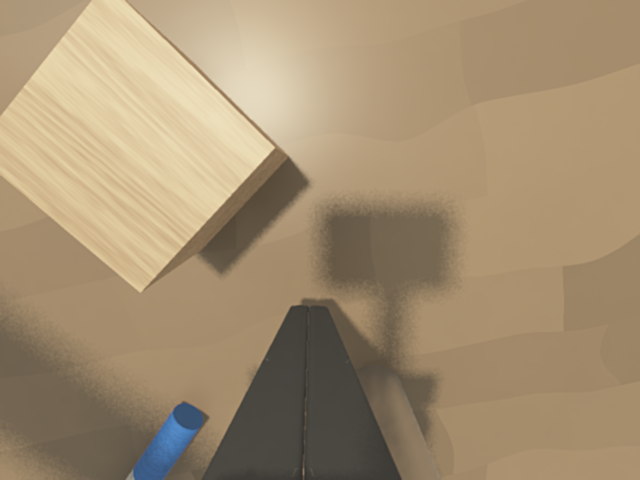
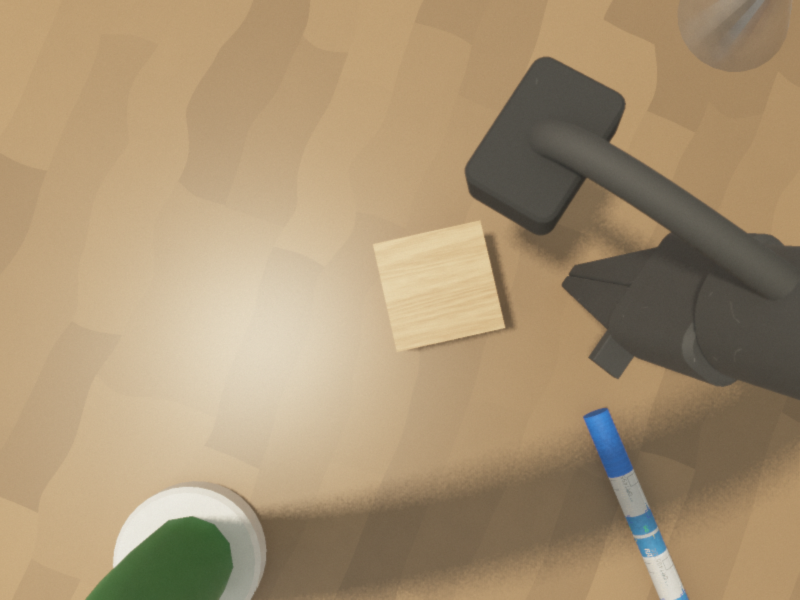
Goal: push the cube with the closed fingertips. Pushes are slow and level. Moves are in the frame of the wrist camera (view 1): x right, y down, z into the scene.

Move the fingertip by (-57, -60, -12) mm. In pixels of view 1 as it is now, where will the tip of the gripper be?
(166, 167)

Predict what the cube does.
It slides, and turns clockwise by about 25° (seen from above).

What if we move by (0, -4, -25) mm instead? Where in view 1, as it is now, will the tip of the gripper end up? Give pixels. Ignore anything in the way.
(306, 312)

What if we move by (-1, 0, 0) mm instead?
(307, 311)

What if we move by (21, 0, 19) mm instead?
(353, 303)

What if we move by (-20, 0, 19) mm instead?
(269, 303)

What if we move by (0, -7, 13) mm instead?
(309, 291)
